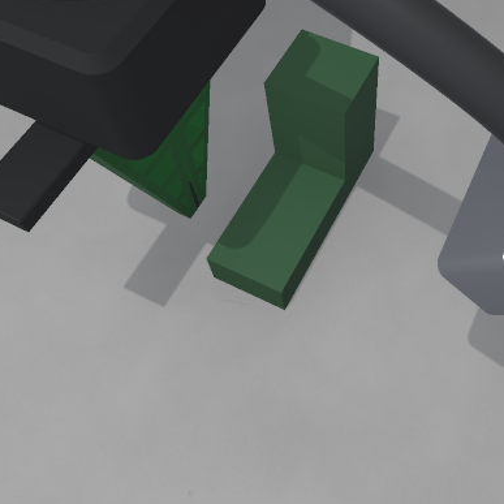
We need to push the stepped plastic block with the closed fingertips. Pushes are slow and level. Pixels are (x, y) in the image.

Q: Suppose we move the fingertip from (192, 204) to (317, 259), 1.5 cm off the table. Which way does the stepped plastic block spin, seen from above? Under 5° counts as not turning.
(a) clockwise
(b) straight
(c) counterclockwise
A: c
